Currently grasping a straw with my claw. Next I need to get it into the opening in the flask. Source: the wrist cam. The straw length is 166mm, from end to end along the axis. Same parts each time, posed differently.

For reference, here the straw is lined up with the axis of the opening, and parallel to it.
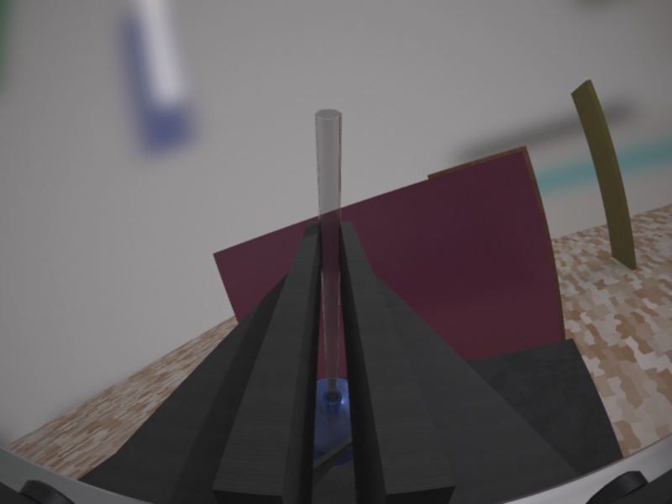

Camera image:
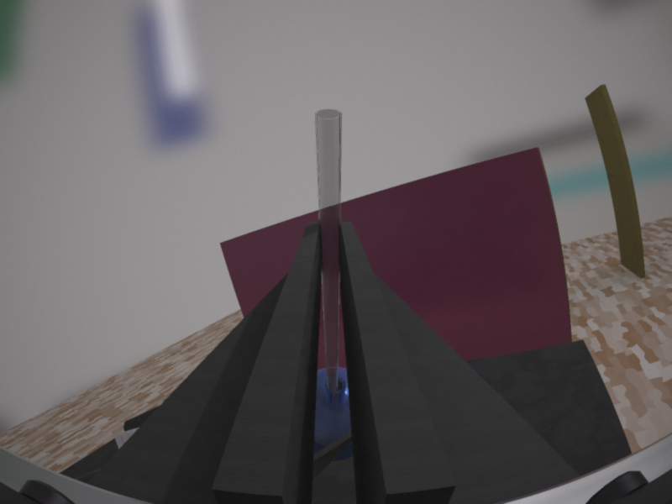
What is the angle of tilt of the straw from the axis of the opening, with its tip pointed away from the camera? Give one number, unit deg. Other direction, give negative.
0

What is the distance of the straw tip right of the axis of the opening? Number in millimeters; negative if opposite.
-2

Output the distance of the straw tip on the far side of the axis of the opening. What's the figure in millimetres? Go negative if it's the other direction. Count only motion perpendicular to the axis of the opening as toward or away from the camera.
-1

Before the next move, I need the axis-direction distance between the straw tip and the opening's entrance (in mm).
0

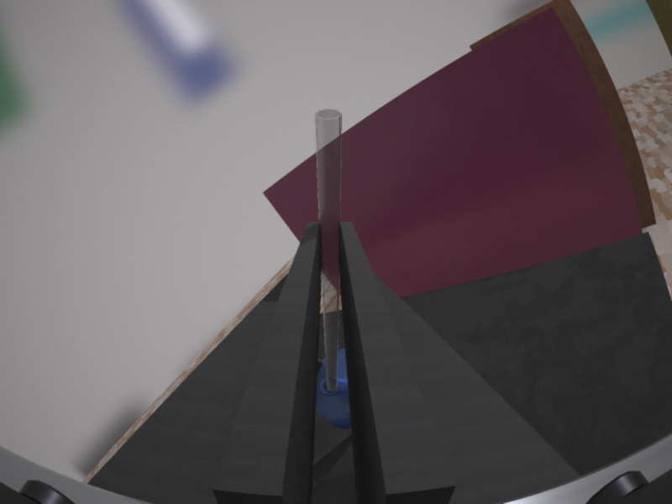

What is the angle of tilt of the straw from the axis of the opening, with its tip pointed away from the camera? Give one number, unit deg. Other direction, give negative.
18

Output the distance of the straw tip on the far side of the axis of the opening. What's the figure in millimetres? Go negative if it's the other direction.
-3

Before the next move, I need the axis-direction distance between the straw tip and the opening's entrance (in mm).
2

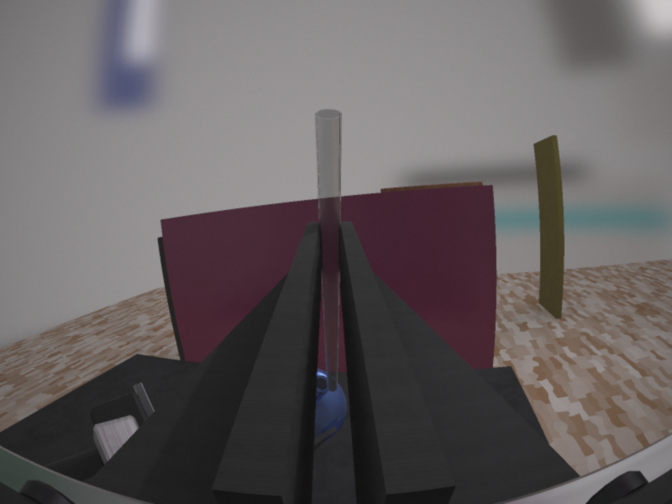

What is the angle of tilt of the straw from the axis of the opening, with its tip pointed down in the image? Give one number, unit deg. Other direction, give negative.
0

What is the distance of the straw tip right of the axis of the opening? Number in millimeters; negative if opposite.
5

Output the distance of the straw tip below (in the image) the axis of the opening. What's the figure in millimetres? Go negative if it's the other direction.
4

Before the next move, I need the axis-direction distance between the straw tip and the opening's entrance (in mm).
6

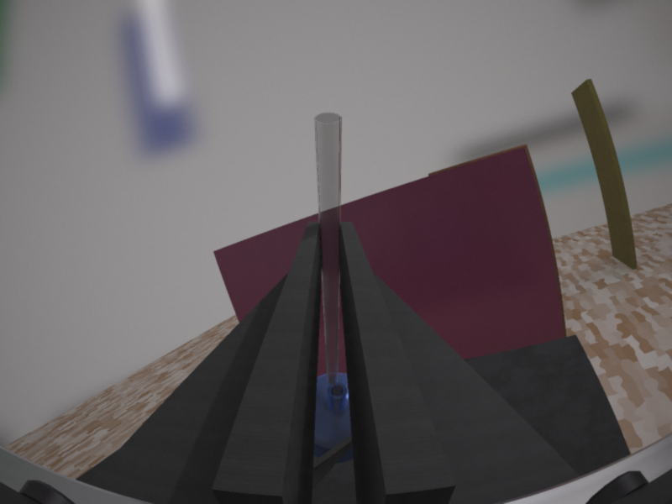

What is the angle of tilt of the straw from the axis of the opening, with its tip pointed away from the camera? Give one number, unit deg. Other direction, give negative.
2

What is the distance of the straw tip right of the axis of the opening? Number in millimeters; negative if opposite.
-3

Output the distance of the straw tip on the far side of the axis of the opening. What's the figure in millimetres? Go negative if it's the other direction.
3

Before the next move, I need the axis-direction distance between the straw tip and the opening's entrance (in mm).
11

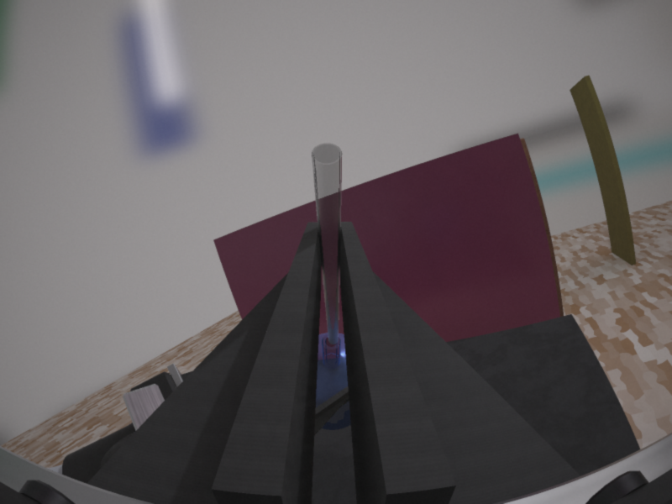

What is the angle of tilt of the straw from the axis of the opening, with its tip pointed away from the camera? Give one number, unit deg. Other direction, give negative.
16

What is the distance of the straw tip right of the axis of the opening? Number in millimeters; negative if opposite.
1

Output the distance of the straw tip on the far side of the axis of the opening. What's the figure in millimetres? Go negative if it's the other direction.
0

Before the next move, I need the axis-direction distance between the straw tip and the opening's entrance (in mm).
2

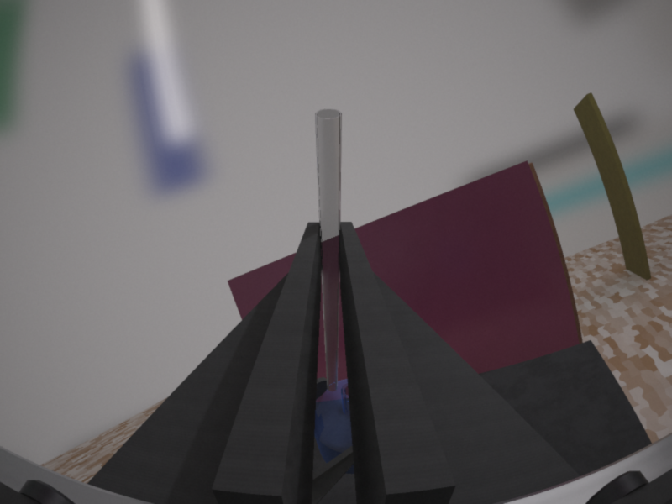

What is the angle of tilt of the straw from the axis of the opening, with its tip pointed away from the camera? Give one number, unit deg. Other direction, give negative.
6

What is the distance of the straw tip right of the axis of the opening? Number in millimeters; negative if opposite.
-11

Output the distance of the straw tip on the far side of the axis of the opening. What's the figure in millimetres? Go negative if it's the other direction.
-2

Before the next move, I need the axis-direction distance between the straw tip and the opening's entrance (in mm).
12

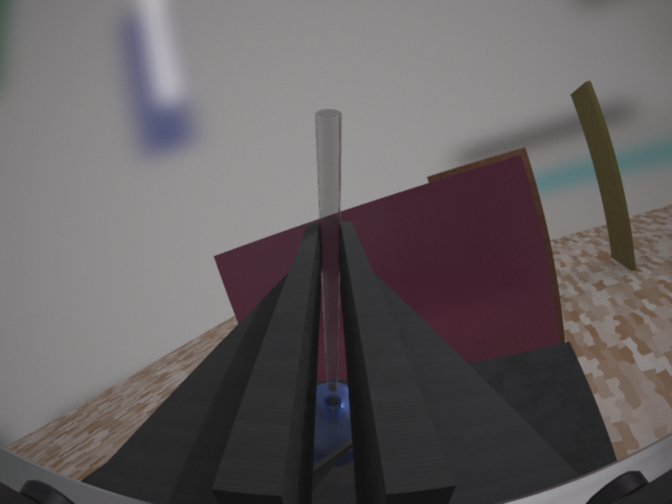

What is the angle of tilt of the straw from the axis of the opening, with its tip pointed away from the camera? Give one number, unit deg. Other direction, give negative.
0

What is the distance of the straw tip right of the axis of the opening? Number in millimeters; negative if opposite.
0

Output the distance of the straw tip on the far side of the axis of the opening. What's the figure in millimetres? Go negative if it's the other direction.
0

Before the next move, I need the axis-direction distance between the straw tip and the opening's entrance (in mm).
28
